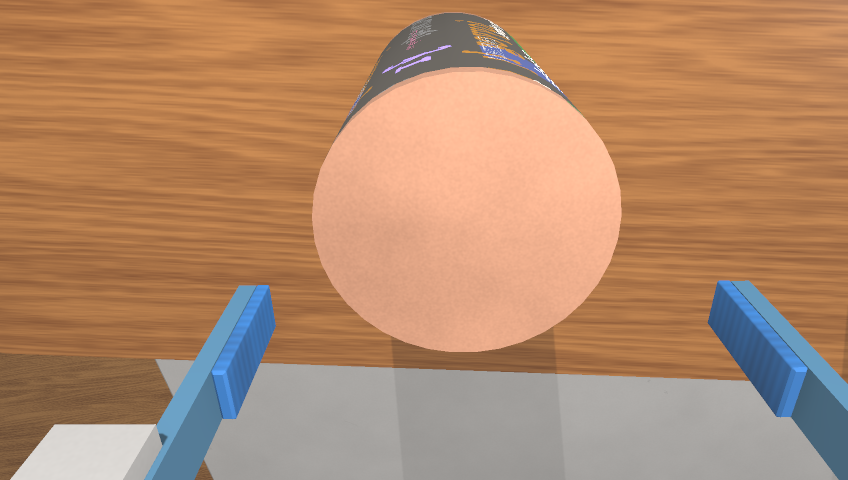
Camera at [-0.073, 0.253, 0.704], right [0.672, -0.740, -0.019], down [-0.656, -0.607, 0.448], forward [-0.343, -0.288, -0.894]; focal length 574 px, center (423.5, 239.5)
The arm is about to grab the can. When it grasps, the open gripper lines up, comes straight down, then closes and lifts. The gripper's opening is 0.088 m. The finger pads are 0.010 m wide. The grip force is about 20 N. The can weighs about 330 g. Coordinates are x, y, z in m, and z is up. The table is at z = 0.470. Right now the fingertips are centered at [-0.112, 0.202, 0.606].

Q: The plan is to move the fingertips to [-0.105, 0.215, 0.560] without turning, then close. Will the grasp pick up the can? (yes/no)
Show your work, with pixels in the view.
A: Open fingertips: [292, 165] and [629, 160]
Their height above the table: 0.090 m
Way in: clear.
The fingers overlap it by 0.032 m from their tips.
Width at the pads: 0.065 m
Once gripped, the pads press on it head-on.
Weight: about 330 g
Center of mass: [456, 143], 0.004 m horizontally from the middle of where it's gripped
The pads can hold that.
Answer: yes

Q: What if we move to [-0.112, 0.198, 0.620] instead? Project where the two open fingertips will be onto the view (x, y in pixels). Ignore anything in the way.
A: [272, 360] and [758, 357]

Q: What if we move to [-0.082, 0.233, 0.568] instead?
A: [279, 57] and [668, 49]
